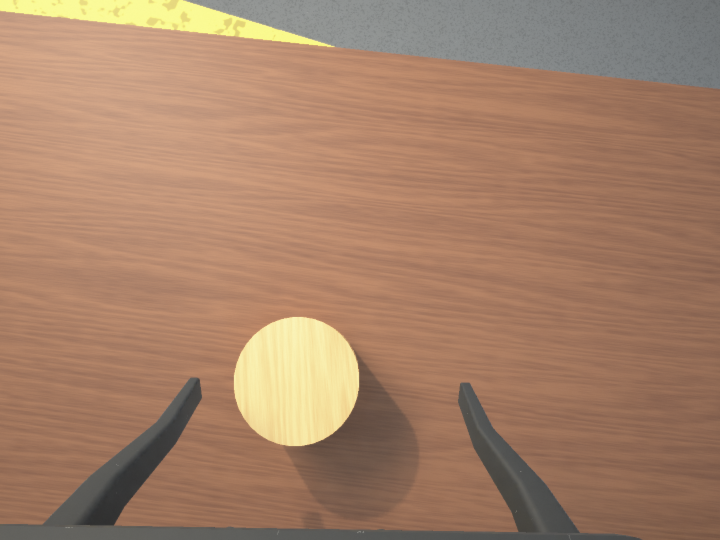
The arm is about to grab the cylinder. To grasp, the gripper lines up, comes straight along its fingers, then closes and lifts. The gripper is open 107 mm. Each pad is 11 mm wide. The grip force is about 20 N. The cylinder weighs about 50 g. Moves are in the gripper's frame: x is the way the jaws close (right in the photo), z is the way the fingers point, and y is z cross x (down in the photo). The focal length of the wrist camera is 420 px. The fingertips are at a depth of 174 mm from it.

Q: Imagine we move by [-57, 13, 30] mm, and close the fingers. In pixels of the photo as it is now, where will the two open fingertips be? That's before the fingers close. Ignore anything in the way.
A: [108, 371] and [327, 375]

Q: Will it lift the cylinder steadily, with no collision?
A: No

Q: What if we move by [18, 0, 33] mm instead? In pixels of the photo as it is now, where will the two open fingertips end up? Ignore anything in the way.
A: [261, 347] and [481, 351]

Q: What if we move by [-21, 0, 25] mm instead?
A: [174, 355] and [402, 359]

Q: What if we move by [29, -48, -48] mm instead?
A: [224, 349] and [623, 356]

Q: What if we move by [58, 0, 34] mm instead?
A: [343, 348] and [561, 352]

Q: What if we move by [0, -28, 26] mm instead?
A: [214, 301] and [452, 305]

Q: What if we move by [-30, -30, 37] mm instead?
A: [159, 285] and [385, 289]
